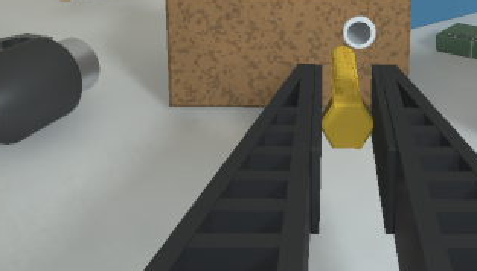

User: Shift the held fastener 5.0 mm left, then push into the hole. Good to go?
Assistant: Not yet. That move goes the wrong way. Shift the held fastener 5.0 mm right. Then slide it straight in.
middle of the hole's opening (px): (359, 33)
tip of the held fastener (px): (342, 56)
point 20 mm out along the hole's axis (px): (363, 56)
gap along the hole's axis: 19.6 mm
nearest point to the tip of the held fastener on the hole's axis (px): (362, 56)
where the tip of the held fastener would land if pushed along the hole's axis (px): (341, 33)
